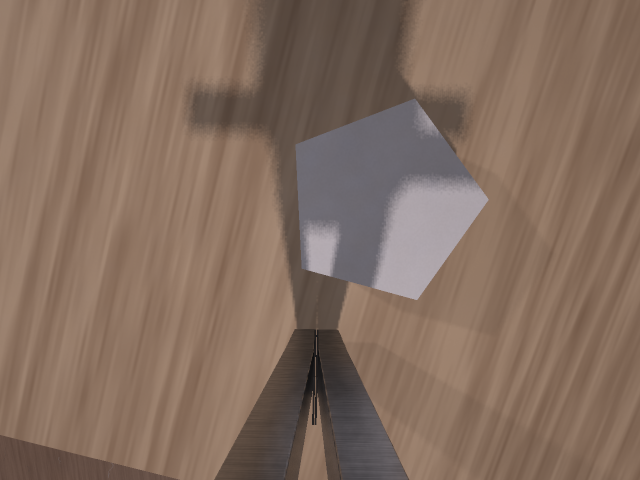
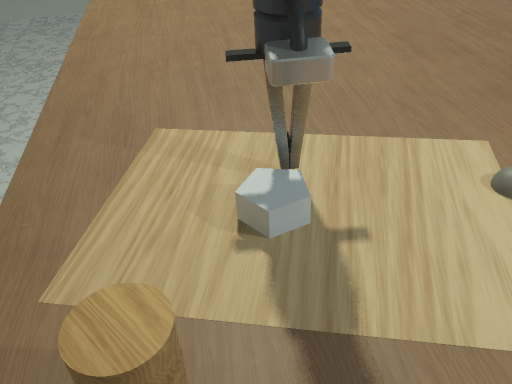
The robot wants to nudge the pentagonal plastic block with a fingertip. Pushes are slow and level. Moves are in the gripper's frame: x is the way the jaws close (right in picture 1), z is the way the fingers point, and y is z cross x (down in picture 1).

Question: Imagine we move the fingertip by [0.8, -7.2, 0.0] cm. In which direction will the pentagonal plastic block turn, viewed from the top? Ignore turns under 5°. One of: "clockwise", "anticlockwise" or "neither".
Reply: clockwise
